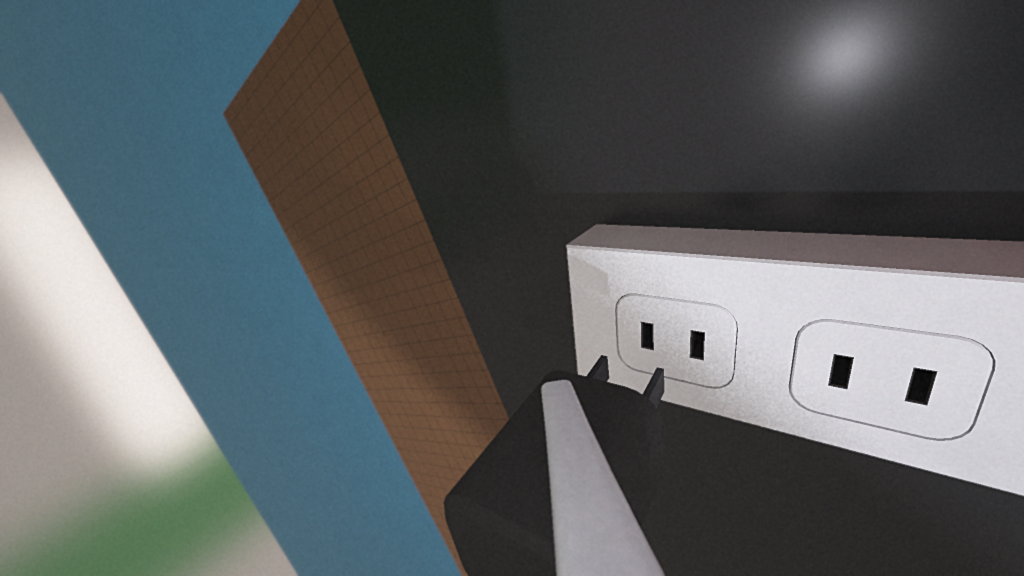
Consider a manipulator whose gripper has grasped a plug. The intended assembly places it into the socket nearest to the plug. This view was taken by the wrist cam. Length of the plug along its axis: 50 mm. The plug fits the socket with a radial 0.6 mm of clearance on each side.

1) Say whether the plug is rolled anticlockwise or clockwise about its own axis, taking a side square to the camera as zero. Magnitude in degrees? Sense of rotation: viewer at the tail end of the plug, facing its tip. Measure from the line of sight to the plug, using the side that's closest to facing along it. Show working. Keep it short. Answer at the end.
Across its tip, its midline runs from [603, 364] to [664, 379]
Square to the camera, that would run from [604, 355] to [661, 389]
So it's rolled about 25° anticlockwise
Answer: anticlockwise, 25°
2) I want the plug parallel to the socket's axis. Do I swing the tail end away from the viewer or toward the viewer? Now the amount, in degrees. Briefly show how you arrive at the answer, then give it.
Tip at [632, 371]
30 mm back along its center line: [572, 472]
If it were straight, that would be at [571, 463]
The difference has a component of 6.3 px away from the viewer
At about 3.47 px/mm, that's 6.3 / 3.47 = 1.8 mm
Its tail end leans asin(1.8 / 30) = 3° that way, so its tip points toward the viewer
Answer: toward, 3°
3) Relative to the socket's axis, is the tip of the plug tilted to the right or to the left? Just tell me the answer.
left
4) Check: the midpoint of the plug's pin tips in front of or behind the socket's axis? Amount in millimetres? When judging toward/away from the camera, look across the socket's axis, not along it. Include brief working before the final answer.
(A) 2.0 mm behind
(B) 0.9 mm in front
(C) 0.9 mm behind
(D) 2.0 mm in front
Tip at [632, 371], socket at [671, 340]
Gap along the axis ≈ 21.6 mm
Pushed straight in, it lands at [662, 327]
Its miss has a component of 6.3 px toward the viewer
Scale that way ≈ 3.2 px/mm
Offset = 6.3 / 3.2 = 2.0 mm
Answer: D
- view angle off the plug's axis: 43°
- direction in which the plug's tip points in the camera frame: [0.55, -0.46, 0.70]
